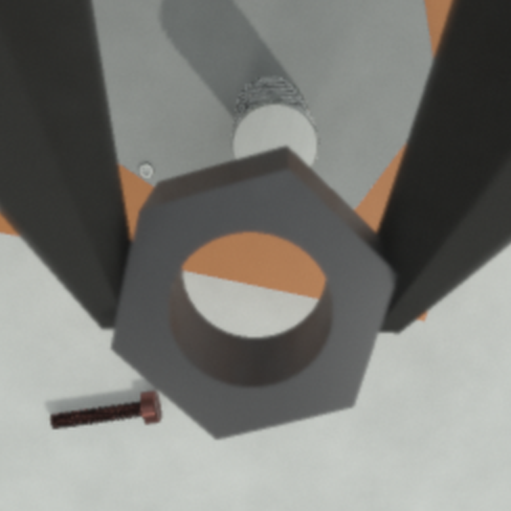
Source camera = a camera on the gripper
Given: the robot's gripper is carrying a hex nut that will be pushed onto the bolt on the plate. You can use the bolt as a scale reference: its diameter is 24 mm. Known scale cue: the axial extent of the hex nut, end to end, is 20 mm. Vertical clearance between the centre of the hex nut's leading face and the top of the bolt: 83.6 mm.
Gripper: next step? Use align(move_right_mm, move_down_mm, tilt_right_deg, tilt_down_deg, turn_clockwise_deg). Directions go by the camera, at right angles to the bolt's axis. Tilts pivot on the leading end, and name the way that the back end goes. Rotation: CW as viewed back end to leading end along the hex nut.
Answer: align(5.2, -5.3, 1, 1, 0)
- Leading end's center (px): x=254, y=270
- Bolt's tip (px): x=275, y=145
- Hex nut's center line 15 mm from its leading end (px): x=251, y=300
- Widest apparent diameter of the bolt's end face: 83 px
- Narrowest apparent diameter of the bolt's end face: 81 px
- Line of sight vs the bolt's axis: 11°
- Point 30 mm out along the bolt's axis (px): x=277, y=170
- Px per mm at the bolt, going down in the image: 3.7
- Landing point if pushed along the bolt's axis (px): x=255, y=165
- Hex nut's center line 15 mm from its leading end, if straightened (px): x=254, y=302
